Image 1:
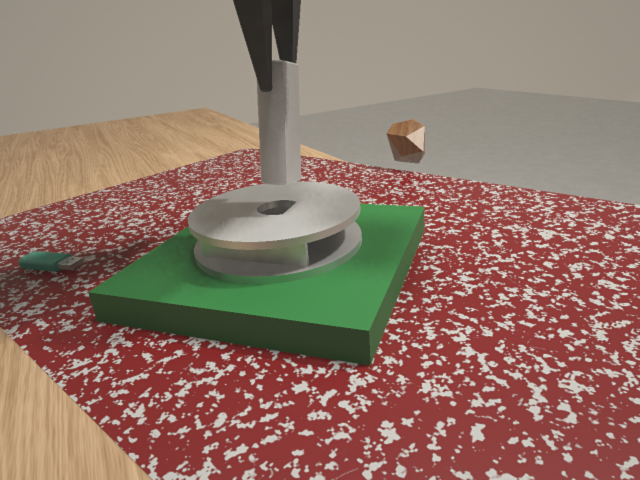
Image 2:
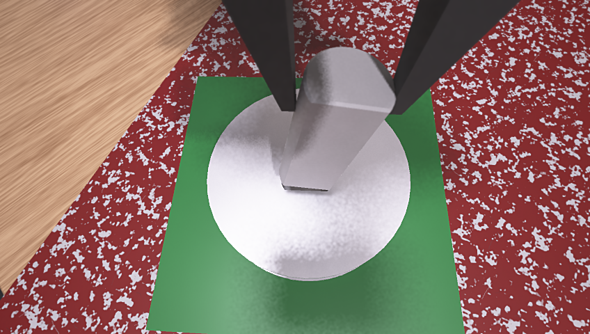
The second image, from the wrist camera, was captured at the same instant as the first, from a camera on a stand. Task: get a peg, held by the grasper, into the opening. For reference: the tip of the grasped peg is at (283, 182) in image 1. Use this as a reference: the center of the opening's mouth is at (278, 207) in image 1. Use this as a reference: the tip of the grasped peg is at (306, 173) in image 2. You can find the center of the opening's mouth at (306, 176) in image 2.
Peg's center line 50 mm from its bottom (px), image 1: (280, 96)
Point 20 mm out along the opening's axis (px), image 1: (274, 176)
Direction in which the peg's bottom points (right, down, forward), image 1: [0.01, 0.97, 0.23]
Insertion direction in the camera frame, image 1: [0.07, 0.92, 0.39]
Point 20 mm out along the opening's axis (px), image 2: (306, 160)
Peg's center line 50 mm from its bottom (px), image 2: (333, 118)
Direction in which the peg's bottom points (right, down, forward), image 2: [-0.14, 0.38, 0.92]
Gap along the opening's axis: 16.5 mm
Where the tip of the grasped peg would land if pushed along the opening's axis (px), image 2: (306, 185)
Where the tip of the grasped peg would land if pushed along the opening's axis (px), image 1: (285, 207)
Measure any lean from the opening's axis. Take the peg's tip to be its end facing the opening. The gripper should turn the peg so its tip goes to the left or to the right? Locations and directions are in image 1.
So the tip goes to the right.
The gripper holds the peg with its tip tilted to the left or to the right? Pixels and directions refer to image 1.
The tip is tilted to the left.
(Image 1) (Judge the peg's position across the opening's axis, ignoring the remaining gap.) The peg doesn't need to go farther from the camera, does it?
Yes, it does.
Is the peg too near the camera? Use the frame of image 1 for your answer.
Yes
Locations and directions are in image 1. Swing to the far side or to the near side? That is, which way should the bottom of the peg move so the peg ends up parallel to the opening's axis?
Far side
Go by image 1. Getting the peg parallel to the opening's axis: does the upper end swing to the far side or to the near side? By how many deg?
Near side, 9°
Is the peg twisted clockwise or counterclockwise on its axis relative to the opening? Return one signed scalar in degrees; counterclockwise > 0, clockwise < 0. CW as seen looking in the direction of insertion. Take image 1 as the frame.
0
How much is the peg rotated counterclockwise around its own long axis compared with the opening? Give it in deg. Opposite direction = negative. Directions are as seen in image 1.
0
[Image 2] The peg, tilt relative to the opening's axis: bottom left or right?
Left
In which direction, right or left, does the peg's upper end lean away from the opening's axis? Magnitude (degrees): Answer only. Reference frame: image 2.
Right, 10°
